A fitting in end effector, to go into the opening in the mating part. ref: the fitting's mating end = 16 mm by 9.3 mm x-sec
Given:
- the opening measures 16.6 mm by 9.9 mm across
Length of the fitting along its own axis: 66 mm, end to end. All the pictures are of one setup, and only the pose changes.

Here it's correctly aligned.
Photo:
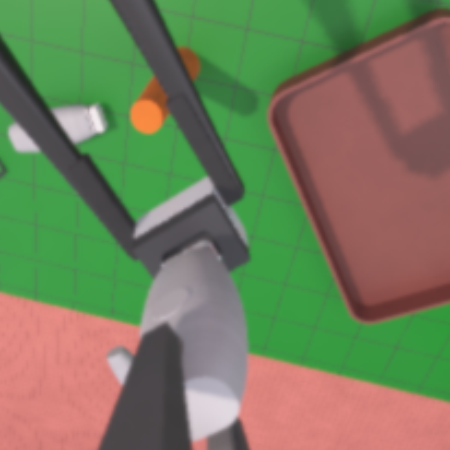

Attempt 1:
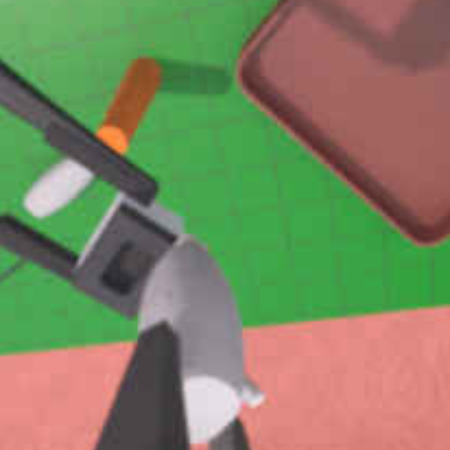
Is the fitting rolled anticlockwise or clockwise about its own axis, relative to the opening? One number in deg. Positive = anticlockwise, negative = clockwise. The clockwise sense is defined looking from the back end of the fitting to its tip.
-4
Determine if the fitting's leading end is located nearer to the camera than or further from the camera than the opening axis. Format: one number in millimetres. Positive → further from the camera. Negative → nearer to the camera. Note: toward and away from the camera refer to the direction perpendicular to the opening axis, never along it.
-5.3
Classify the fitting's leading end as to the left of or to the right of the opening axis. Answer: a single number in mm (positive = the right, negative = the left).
15.5
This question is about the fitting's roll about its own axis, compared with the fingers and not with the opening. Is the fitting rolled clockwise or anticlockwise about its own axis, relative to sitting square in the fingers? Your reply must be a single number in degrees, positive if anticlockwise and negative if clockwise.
20
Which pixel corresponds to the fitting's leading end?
(181, 259)
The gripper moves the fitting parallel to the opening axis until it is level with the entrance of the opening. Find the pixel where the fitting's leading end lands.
(181, 259)
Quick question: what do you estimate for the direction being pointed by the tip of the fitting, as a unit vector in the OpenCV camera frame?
[-0.06, -0.59, 0.81]

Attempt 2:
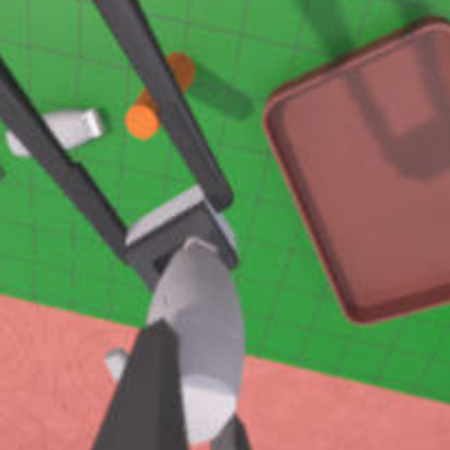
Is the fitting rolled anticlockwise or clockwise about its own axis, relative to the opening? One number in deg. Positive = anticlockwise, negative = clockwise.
30
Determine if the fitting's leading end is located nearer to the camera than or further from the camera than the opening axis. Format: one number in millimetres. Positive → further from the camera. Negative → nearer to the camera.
-3.5
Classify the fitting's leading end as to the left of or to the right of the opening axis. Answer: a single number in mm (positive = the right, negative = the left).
3.0
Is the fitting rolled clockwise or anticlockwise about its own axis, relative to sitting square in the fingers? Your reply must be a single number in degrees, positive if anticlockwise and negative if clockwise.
30
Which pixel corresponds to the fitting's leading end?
(191, 263)
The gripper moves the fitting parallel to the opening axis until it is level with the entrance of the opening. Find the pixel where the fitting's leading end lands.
(191, 250)
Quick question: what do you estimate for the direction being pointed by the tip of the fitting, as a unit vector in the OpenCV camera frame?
[0.00, -0.57, 0.82]

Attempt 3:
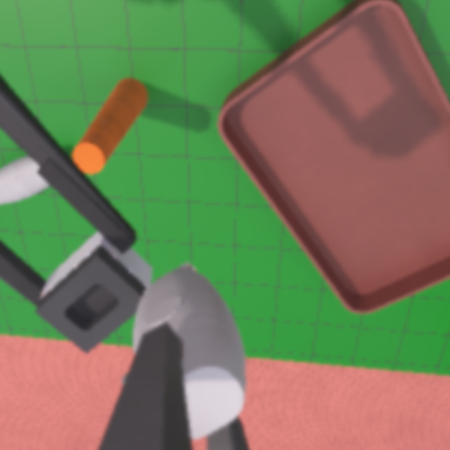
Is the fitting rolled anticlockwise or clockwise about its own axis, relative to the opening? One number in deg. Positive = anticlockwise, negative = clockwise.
-10
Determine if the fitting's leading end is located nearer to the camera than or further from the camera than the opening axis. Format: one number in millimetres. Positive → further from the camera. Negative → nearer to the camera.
-13.2
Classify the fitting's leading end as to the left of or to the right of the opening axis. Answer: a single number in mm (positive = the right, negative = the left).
23.5
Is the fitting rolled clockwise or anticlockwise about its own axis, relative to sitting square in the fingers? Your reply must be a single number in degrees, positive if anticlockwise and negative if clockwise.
0
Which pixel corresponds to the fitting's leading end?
(174, 287)
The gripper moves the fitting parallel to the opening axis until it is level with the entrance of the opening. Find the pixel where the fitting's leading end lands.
(174, 282)
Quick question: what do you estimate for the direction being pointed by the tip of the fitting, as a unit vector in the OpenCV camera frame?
[-0.10, -0.45, 0.89]

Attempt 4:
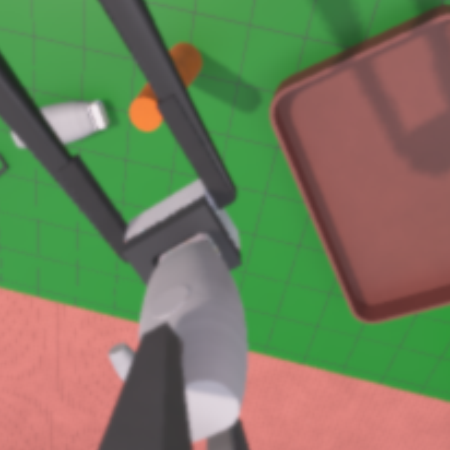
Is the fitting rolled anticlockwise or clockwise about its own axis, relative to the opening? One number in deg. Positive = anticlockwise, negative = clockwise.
0
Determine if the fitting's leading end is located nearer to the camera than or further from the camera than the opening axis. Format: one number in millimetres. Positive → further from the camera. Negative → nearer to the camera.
-2.5
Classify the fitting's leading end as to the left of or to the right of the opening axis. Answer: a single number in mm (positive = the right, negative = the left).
2.1
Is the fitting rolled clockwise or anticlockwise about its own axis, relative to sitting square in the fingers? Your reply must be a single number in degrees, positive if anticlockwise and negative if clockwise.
0
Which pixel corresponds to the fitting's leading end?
(189, 256)
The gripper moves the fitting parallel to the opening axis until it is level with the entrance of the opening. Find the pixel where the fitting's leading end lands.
(189, 251)
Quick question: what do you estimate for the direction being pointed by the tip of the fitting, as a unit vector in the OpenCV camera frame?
[-0.02, -0.61, 0.80]

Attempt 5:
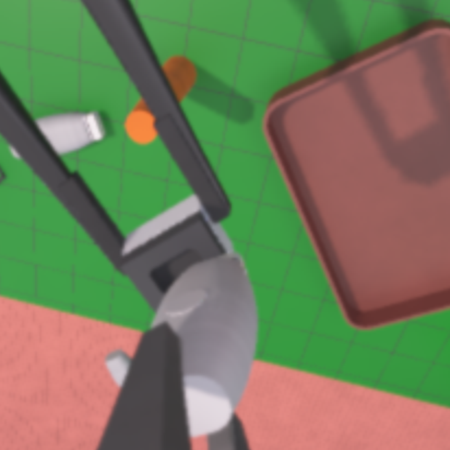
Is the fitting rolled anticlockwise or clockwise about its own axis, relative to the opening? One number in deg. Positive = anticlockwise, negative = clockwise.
-9
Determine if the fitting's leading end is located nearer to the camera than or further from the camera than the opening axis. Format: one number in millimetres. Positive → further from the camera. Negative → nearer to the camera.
-3.0
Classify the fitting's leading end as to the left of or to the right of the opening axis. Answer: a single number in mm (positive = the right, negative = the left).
11.6
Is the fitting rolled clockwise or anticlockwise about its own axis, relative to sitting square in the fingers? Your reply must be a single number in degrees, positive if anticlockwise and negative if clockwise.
-8
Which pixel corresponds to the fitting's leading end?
(218, 272)
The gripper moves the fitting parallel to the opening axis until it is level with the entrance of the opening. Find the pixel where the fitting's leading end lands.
(217, 262)
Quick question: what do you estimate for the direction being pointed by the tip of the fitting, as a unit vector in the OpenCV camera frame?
[0.14, -0.53, 0.84]
